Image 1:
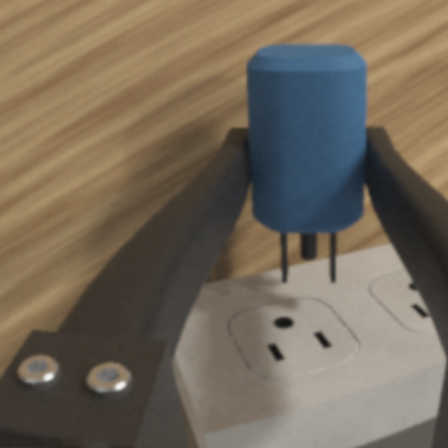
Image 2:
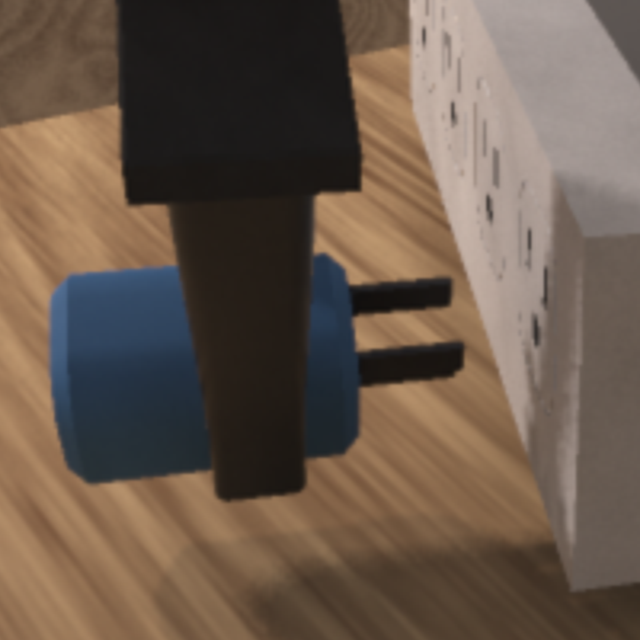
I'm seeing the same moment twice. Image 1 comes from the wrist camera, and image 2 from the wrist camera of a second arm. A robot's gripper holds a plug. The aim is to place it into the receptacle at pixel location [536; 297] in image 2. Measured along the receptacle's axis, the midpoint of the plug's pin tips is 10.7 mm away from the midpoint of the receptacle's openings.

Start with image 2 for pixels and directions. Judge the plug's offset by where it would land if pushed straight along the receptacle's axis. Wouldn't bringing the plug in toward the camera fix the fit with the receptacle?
Yes
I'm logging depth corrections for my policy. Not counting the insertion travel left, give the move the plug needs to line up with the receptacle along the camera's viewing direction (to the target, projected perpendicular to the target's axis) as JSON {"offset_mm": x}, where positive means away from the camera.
{"offset_mm": -15.8}
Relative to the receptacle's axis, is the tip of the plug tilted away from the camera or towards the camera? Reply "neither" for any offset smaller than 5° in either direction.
neither
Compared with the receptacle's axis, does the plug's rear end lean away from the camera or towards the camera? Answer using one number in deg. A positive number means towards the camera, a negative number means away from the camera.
-0.4
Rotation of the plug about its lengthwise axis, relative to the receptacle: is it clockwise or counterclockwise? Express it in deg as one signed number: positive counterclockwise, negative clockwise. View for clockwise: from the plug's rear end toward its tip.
-23.0
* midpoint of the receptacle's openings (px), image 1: [291, 334]
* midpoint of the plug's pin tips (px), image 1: [308, 268]
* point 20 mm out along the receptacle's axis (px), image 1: [290, 269]
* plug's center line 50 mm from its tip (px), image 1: [306, 87]
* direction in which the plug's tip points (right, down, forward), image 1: [0.01, 0.96, 0.28]
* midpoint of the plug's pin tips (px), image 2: [456, 342]
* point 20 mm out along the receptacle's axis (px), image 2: [404, 308]
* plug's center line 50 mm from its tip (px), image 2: [126, 375]
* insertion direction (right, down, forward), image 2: [0.95, -0.08, 0.29]
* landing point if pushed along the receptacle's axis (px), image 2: [522, 336]
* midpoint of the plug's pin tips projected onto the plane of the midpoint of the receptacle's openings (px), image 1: [309, 300]
